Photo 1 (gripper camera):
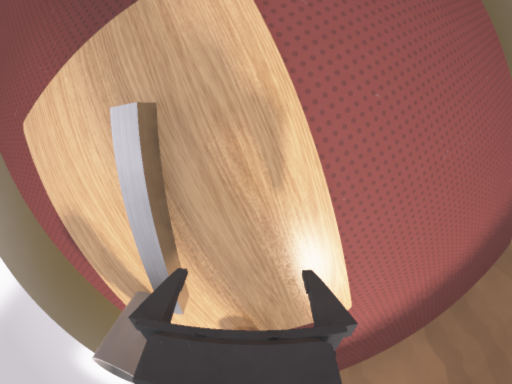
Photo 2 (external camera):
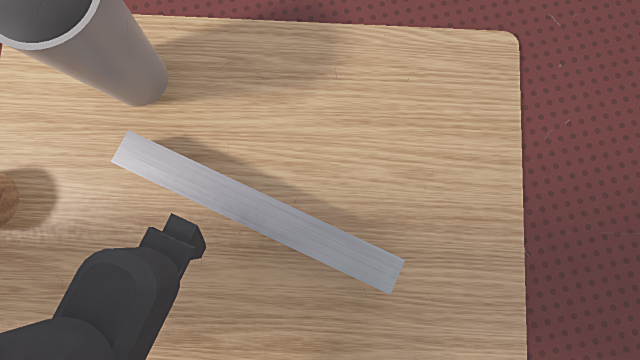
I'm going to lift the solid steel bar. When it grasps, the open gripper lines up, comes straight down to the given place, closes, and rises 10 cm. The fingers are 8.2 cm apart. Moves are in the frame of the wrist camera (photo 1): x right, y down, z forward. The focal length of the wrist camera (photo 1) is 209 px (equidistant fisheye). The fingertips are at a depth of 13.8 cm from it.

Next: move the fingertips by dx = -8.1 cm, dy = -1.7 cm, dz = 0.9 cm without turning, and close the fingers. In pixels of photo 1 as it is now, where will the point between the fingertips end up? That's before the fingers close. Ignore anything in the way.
(144, 241)

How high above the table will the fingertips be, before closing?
3.2 cm

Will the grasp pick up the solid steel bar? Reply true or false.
false
